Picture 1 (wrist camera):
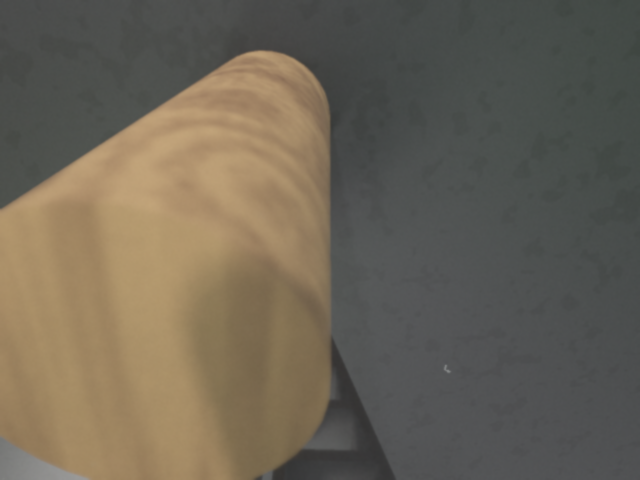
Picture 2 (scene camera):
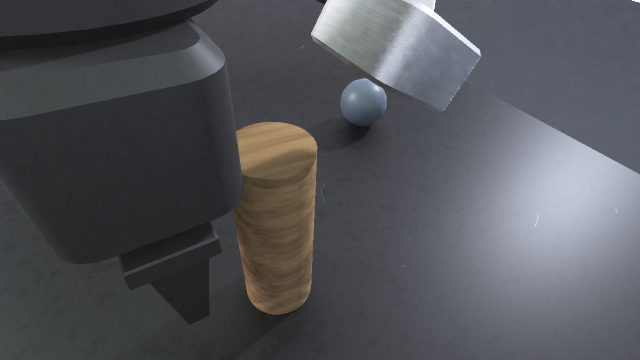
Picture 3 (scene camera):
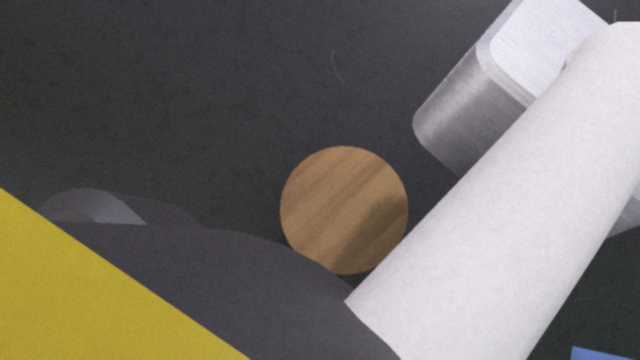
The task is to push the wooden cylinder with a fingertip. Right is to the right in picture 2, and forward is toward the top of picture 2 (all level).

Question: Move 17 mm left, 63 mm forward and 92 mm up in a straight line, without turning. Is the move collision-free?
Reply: Yes.
